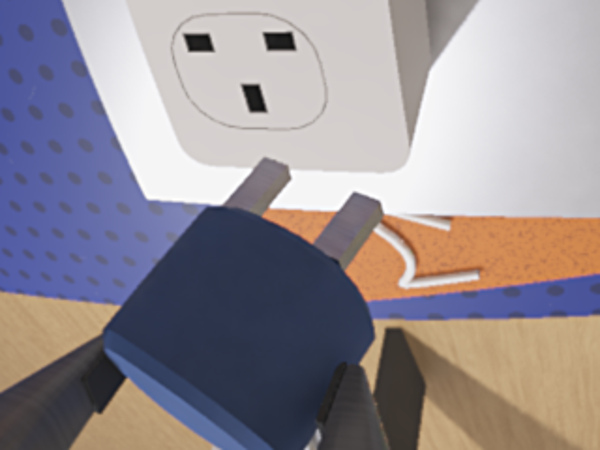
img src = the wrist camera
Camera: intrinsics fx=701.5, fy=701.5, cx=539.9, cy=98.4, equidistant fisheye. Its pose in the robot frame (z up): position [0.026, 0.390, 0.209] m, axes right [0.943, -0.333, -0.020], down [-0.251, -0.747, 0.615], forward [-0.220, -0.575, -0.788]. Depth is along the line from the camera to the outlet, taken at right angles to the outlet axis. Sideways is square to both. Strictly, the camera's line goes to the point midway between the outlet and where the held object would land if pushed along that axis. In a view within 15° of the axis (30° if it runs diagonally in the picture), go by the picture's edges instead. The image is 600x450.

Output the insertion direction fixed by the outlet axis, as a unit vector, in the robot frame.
[0.00, 0.00, -1.00]

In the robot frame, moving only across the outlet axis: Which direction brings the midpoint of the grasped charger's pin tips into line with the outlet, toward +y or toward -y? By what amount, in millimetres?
16 mm +y

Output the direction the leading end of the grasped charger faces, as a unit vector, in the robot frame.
[0.36, -0.07, -0.93]

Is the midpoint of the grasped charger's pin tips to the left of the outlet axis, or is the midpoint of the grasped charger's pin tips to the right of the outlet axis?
right

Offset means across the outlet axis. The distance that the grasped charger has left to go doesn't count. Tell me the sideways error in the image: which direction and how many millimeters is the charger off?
Right, 30 mm

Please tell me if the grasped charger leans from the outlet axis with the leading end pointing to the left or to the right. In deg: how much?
16 deg right

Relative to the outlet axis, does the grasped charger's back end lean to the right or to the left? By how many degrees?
16 deg left

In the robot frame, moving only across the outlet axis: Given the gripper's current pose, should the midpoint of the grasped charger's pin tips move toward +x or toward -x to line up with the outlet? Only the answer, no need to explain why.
-x

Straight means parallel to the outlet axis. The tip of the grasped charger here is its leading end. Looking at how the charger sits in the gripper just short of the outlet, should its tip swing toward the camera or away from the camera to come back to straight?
Its tip should swing 14° away from the camera.

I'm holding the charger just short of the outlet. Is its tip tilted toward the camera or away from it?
Toward the camera.
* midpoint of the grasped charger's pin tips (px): [334, 214]
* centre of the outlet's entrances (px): [247, 74]
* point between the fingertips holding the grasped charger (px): [228, 364]
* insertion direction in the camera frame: [0.02, -0.62, 0.79]

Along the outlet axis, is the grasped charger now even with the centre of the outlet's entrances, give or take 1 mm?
no
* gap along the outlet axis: 38 mm
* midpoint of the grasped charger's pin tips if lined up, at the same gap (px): [187, 184]
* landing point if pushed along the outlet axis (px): [372, 96]
